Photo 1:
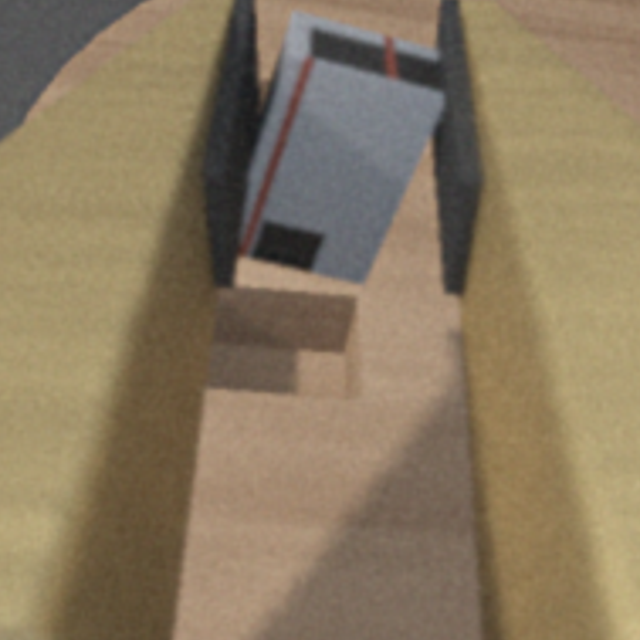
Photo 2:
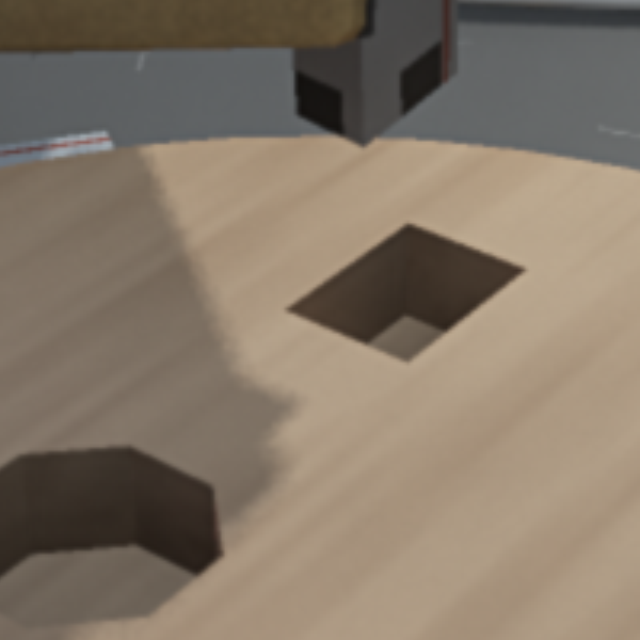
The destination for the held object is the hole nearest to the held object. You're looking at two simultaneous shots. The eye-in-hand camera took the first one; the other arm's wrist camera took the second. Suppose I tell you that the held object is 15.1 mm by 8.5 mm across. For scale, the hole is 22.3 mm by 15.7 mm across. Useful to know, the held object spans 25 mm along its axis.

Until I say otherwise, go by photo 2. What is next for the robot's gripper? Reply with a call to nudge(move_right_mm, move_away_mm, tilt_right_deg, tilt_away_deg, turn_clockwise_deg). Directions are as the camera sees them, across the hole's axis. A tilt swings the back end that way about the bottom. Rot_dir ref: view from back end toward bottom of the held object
nudge(3.6, -1.8, 2, 10, -2)
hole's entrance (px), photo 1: [271, 338]
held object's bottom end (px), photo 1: [295, 242]
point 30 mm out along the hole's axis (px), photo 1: [300, 158]
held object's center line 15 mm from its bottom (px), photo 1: [337, 134]
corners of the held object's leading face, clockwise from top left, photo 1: [231, 201], [361, 232], [363, 286], [223, 254]
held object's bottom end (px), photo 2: [377, 95]
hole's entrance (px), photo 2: [408, 289]
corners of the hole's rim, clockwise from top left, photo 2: [283, 310], [408, 222], [527, 269], [407, 363]
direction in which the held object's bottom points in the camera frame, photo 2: [-0.01, 0.66, 0.75]
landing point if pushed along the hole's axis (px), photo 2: [374, 279]
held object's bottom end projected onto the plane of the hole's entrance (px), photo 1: [274, 365]

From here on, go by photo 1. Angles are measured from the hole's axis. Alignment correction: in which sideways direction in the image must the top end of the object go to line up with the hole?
Left

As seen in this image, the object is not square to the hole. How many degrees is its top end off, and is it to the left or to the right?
8.6 degrees, to the right
